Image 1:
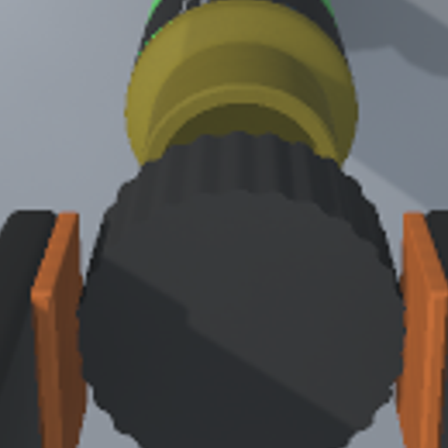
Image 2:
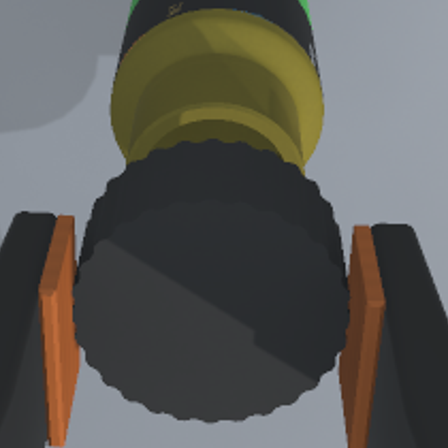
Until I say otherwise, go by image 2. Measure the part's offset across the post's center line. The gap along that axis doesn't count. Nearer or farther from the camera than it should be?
nearer

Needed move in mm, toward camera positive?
-1.5 mm
